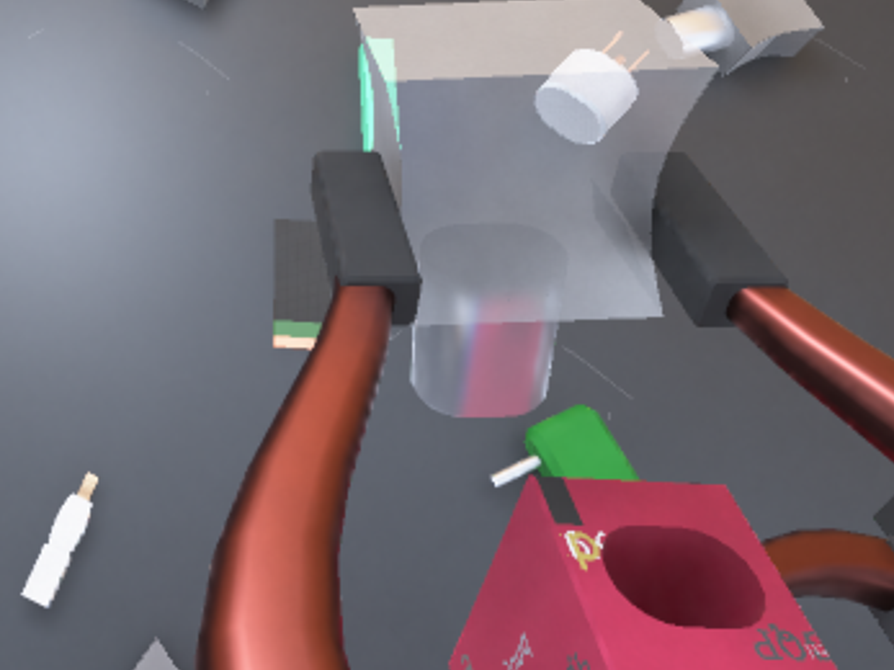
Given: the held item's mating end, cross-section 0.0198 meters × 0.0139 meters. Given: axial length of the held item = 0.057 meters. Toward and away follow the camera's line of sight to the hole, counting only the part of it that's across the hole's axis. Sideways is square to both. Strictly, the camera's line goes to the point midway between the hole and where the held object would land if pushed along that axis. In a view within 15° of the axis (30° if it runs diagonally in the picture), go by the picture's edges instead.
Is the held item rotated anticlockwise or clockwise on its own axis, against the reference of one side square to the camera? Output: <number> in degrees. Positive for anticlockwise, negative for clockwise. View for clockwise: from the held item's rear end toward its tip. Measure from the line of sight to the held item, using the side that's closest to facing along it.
20
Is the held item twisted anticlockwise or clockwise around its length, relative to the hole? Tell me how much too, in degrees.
clockwise, 2 degrees
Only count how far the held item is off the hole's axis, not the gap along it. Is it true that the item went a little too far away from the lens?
Yes
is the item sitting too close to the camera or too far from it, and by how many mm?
too far from the camera, 12.3 mm
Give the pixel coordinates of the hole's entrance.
(682, 574)
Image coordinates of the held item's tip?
(477, 385)
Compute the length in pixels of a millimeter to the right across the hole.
9.5
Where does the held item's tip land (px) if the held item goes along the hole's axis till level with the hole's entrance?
(474, 392)
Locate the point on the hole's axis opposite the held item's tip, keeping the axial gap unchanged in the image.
(686, 567)
